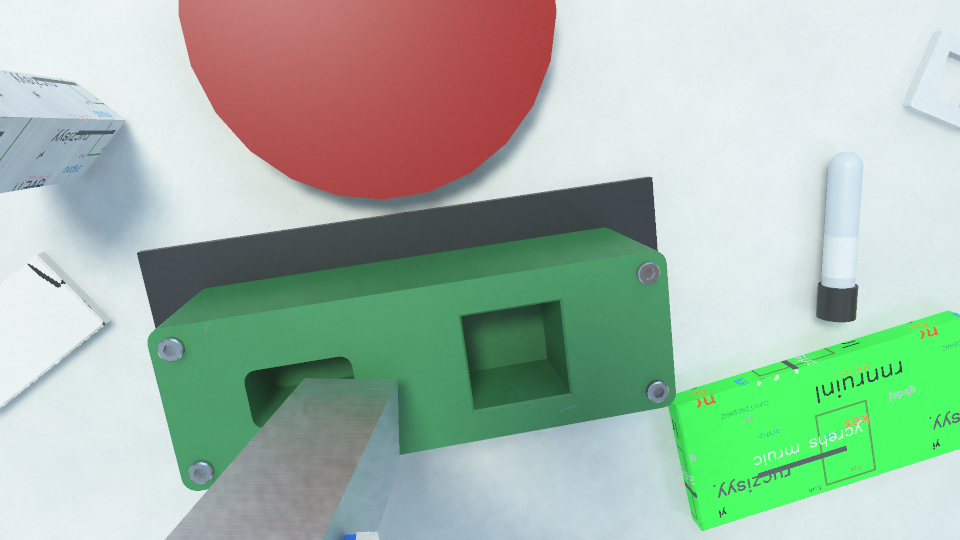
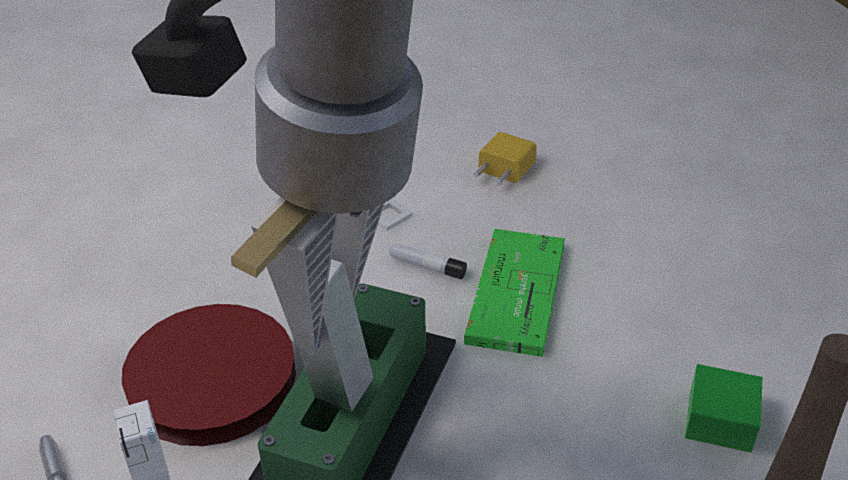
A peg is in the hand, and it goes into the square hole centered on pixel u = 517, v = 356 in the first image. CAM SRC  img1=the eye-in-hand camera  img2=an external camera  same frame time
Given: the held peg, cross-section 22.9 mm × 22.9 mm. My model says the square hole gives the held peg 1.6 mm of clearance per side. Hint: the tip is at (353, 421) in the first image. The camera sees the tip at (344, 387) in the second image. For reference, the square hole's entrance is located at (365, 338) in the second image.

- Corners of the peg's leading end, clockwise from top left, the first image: (308, 379), (395, 381), (397, 463), (312, 461)
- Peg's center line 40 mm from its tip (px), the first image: (305, 508)
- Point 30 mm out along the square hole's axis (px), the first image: (541, 401)
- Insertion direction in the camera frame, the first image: [-0.12, -0.21, 0.97]
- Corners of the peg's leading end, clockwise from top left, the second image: (337, 365), (372, 379), (351, 411), (316, 396)
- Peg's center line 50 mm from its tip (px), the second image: (327, 330)
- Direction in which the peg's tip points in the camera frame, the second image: [0.11, 0.66, 0.74]
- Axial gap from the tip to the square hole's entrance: 7.2 mm
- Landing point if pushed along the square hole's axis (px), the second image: (345, 397)
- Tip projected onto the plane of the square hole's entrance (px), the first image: (354, 410)
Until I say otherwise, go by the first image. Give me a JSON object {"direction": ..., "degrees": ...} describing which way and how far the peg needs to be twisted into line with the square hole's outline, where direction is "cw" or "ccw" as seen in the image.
{"direction": "ccw", "degrees": 8}
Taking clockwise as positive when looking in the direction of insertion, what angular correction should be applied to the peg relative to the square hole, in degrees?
-8°
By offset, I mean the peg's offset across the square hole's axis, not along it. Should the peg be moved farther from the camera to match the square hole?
No
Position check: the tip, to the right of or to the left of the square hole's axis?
Left
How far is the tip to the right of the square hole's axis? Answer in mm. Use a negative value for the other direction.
-43.7
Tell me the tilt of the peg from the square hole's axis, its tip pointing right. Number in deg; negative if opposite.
9
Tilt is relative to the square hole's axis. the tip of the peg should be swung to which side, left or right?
left
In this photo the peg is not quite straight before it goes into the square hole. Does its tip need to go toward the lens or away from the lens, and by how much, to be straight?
Toward the lens, 2°
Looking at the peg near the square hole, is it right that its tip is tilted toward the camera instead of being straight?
No
